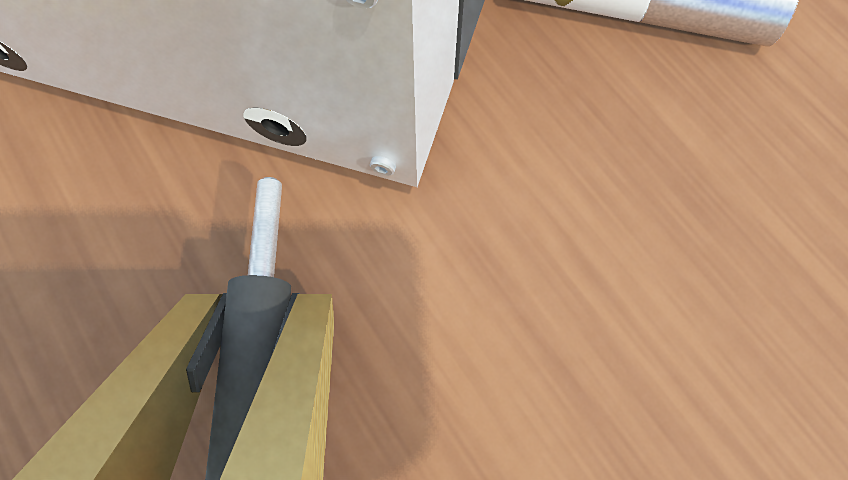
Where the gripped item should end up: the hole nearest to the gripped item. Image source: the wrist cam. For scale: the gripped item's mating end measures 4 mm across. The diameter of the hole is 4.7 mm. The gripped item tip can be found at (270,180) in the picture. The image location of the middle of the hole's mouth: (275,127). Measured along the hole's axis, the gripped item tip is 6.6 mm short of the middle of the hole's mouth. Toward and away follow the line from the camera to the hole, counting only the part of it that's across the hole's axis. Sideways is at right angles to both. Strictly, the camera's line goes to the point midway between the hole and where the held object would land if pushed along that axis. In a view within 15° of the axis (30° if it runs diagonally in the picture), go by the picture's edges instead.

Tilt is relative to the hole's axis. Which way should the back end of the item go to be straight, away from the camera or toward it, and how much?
Away from the camera, 7 degrees.

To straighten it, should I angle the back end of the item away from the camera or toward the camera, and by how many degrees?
Away from the camera, 7 degrees

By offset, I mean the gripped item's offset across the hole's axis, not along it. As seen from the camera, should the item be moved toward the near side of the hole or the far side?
near

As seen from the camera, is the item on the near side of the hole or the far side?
far

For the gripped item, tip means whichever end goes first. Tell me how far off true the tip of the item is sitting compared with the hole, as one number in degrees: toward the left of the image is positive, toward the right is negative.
15°

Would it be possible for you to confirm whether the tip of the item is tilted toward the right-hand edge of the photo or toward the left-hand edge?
It is tilted toward the left-hand edge.
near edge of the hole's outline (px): (277,121)
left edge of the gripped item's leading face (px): (261,179)
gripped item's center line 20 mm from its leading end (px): (258,297)
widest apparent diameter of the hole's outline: 31 px
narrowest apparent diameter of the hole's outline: 12 px
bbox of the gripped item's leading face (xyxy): [261, 176, 278, 184]
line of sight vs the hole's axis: 66 degrees
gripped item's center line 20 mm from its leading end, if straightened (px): (221,292)
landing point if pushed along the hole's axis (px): (284,147)
